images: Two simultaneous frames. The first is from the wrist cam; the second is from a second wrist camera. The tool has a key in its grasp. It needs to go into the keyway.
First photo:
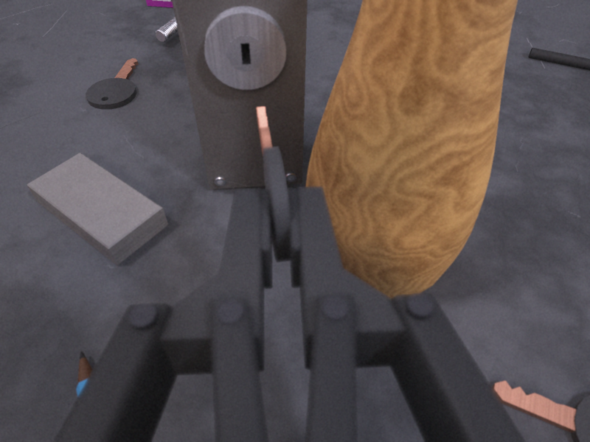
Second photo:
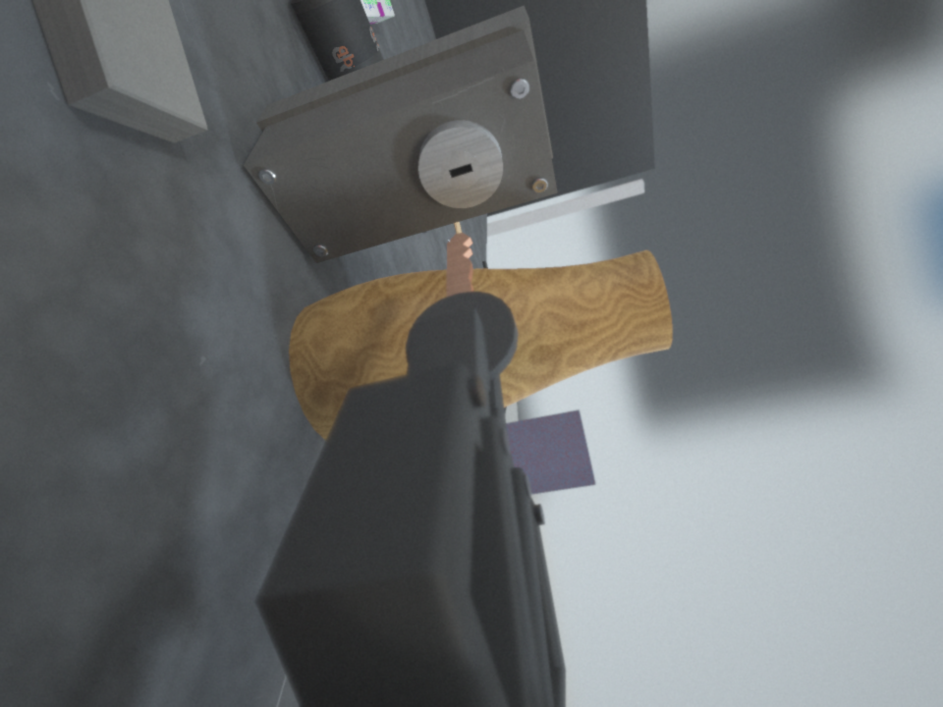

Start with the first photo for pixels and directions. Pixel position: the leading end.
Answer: (260, 110)
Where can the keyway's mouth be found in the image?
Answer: (245, 53)
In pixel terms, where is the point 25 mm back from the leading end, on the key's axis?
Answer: (270, 168)
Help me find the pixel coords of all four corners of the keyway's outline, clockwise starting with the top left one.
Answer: (240, 43), (249, 43), (250, 64), (242, 64)
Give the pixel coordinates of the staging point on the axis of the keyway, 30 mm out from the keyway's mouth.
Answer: (247, 105)
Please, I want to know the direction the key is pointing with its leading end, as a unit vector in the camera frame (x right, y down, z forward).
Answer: [-0.15, -0.77, 0.62]
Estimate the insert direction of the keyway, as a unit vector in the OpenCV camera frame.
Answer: [-0.09, -0.75, 0.65]
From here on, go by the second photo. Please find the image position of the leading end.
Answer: (460, 236)
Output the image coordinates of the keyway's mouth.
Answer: (460, 170)
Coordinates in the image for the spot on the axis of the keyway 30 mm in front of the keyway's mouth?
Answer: (462, 224)
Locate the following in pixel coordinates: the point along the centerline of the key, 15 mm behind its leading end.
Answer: (460, 272)
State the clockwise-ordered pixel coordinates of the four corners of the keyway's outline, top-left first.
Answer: (448, 170), (470, 163), (473, 171), (451, 178)
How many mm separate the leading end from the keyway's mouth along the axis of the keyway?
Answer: 29.6 mm
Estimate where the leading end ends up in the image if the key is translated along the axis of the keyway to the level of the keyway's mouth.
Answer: (458, 182)
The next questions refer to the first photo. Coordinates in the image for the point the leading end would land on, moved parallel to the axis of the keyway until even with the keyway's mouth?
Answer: (257, 59)
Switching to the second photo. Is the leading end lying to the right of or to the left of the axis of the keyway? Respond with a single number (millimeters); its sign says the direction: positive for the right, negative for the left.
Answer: -1.0
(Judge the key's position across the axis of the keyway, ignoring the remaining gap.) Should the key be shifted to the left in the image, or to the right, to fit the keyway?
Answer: It should be shifted to the right.
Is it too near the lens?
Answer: No
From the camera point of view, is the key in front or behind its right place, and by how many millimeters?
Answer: Behind, 4.2 mm
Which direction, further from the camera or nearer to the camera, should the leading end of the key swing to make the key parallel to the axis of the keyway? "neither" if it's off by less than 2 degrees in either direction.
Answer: Further
